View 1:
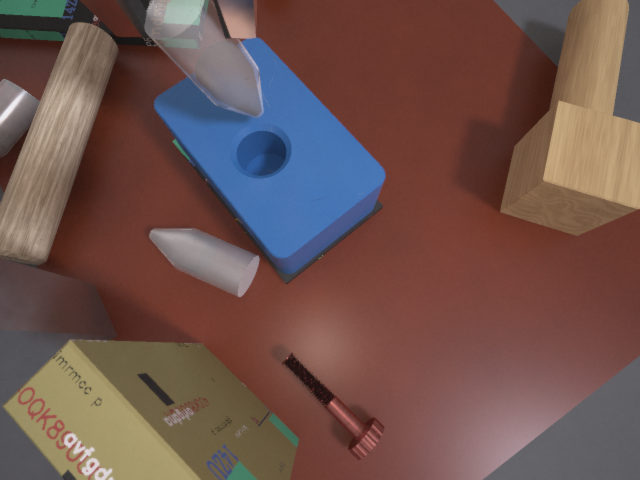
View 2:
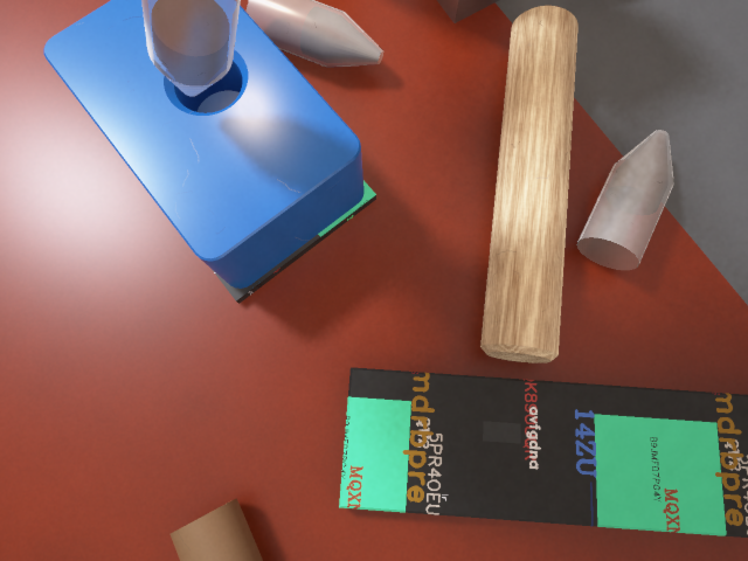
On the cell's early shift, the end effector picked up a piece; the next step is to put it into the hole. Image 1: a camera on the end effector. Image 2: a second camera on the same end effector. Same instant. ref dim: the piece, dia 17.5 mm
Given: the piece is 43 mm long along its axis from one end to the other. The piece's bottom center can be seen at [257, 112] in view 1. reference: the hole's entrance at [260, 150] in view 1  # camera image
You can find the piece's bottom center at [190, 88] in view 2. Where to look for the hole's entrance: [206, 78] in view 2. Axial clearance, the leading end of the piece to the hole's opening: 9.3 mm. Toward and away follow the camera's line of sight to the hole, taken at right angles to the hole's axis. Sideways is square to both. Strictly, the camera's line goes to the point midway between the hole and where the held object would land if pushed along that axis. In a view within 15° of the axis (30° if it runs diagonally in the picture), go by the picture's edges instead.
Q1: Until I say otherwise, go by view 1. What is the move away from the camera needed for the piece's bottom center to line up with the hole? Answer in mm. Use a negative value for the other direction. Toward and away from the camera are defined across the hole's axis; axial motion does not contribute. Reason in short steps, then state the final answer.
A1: View 1: bottom at [257, 112], hole at [260, 150]
View 2: bottom at [190, 88], hole at [206, 78]
Let g be the gap along the axis, d the offset away from view 1's camera, and s the offset to the right in view 1
s ≈ 2.6 mm
In view 1 it looks 12.2 mm out along the axis: 0.5 g + 0.87 d - 0.02 s = 12.2
In view 2 it looks -0.7 mm out along the axis: 0.61 g - 0.77 d + 0.16 s = -0.7
Solving: g = 9.2 mm, d = 8.8 mm
So: -8.8
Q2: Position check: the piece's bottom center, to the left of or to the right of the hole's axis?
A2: Right
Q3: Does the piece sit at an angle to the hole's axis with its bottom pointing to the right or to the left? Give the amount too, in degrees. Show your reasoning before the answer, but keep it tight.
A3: Bottom at [257, 112]
30 mm back along its center line: [205, 48]
If it were straight, that would be at [240, 46]
The difference has a component of 34.2 px to the left
At about 3.76 px/mm, that's 34.2 / 3.76 = 9.1 mm
Its rear end leans asin(9.1 / 30) = 18° that way, so its bottom points to the right
So: Right, 18°
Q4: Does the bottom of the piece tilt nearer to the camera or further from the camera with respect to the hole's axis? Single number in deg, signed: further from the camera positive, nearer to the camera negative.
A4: -7
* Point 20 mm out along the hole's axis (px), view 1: [251, 118]
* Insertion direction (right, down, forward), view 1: [0.00, 0.27, 0.96]
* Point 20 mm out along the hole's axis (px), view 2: [178, 25]
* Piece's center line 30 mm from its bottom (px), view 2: [191, 4]
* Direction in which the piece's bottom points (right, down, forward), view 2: [-0.32, 0.22, 0.92]
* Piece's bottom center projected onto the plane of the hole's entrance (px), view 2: [203, 109]
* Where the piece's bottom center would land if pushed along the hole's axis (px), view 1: [261, 127]
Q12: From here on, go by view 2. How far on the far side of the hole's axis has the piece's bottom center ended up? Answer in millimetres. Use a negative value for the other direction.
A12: -8.0
